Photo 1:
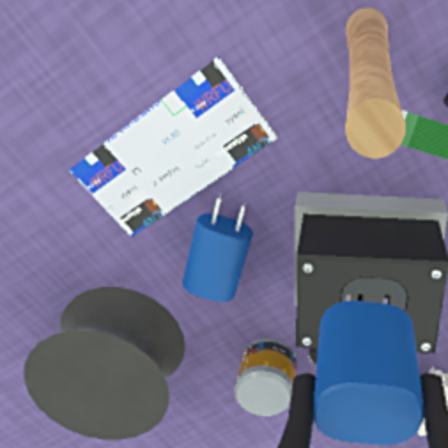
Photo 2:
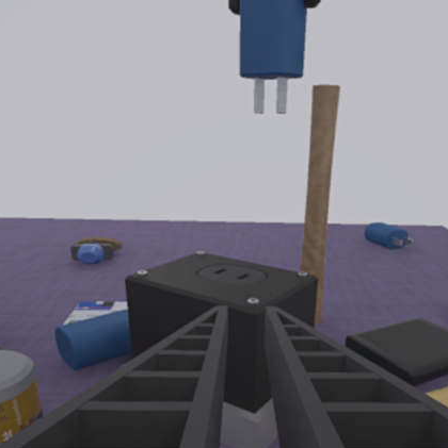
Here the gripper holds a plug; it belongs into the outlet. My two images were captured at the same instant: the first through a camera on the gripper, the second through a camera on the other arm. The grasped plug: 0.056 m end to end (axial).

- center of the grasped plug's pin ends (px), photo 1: (365, 303)
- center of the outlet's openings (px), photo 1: (373, 301)
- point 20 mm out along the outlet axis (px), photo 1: (374, 325)
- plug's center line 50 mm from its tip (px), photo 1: (368, 401)
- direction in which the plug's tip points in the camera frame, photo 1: [0.01, -0.55, 0.83]
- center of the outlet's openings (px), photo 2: (231, 273)
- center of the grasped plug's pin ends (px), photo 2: (269, 113)
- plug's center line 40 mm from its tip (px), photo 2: (273, 12)
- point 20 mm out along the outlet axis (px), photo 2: (231, 229)
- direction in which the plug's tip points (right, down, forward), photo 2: [-0.02, 0.92, 0.40]
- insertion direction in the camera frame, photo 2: [-0.02, 0.92, 0.40]
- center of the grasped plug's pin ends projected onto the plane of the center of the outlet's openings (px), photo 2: (265, 251)
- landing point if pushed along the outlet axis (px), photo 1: (363, 220)

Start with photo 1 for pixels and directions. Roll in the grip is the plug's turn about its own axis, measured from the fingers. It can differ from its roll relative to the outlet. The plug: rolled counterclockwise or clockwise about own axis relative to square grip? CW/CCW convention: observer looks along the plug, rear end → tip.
clockwise

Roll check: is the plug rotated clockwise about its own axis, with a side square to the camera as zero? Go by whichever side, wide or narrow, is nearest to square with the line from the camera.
yes

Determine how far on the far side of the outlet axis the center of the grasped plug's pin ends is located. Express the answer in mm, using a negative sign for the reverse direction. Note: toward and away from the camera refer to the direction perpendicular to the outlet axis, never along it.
-42

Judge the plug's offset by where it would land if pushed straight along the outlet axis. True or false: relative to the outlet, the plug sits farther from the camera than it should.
False

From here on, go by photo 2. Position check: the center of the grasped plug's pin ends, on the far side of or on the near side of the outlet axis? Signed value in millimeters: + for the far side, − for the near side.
38

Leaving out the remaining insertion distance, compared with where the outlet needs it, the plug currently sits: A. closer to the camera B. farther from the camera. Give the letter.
B
